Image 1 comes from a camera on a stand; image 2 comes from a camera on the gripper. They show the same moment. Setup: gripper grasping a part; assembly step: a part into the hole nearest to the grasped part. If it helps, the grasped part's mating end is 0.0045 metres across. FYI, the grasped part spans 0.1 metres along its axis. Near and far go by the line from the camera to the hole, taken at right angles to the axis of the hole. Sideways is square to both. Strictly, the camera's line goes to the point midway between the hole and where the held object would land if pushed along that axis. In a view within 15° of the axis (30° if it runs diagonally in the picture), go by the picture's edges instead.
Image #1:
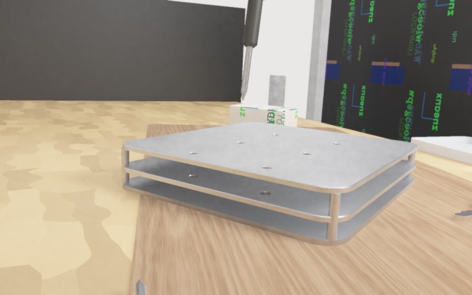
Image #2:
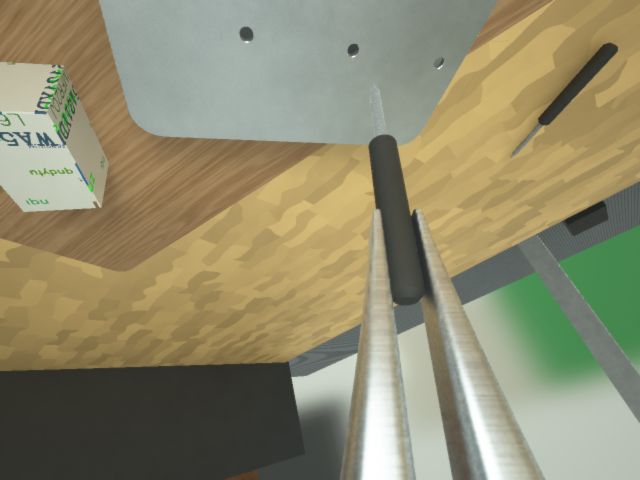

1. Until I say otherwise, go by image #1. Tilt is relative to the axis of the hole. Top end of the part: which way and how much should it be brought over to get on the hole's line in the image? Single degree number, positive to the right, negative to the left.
-4°
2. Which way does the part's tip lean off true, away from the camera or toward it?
Toward
